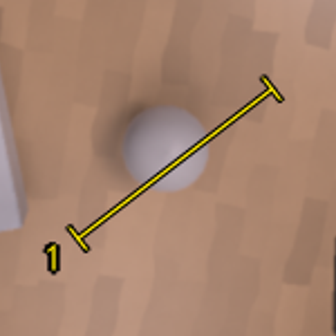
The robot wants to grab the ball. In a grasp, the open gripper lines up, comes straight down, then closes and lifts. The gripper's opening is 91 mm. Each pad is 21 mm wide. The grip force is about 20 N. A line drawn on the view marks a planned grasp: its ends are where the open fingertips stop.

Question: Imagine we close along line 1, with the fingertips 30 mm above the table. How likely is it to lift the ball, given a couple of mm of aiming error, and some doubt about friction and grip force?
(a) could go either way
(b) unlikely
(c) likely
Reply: b
